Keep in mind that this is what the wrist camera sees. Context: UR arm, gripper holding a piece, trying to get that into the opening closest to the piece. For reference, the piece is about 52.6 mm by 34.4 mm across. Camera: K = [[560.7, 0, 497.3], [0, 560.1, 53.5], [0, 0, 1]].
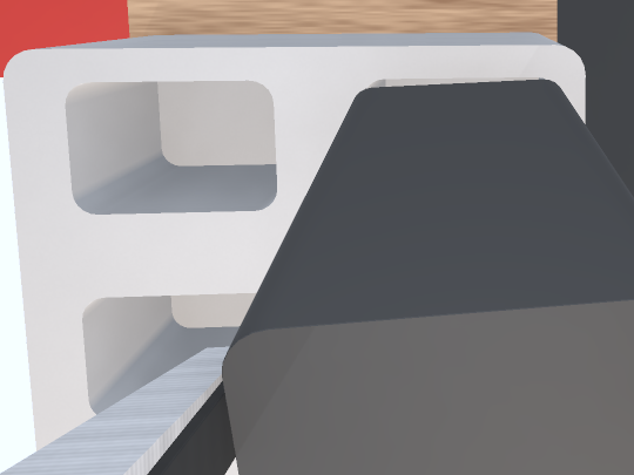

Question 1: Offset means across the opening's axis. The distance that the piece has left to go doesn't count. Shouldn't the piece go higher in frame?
No

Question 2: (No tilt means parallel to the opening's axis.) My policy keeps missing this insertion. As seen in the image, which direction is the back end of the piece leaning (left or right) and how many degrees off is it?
Right, 2 degrees

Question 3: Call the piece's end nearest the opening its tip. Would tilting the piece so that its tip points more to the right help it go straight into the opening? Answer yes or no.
yes

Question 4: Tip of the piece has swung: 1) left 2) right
1

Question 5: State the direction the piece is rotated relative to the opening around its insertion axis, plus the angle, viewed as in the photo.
counterclockwise, 2°

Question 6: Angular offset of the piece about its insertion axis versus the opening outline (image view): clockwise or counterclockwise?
counterclockwise

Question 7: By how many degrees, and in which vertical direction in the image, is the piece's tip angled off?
8° up

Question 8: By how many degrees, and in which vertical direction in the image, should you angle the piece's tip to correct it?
8° down

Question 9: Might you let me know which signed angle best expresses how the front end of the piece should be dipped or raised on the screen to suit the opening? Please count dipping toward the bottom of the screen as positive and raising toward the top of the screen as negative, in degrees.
+8°
